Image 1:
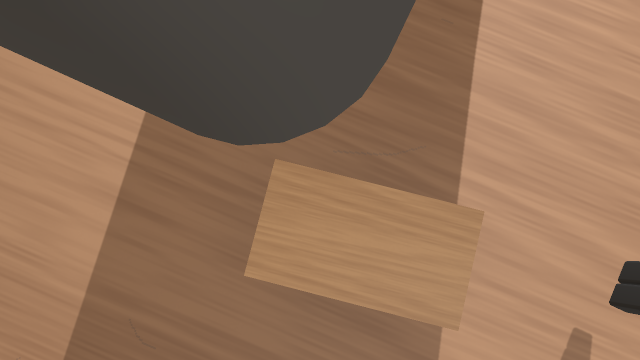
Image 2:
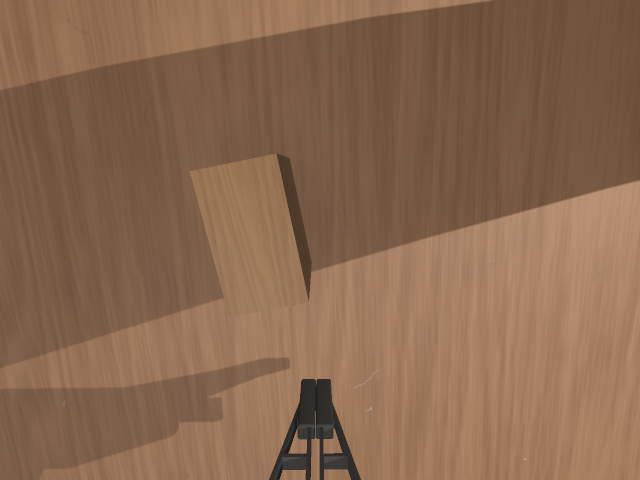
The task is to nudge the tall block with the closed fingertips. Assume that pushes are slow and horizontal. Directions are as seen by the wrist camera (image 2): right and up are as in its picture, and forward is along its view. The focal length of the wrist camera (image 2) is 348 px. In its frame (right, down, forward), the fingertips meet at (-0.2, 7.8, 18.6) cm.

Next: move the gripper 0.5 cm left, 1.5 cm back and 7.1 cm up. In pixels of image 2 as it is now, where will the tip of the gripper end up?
(305, 254)

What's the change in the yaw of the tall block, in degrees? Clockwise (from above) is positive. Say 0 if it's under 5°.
-10
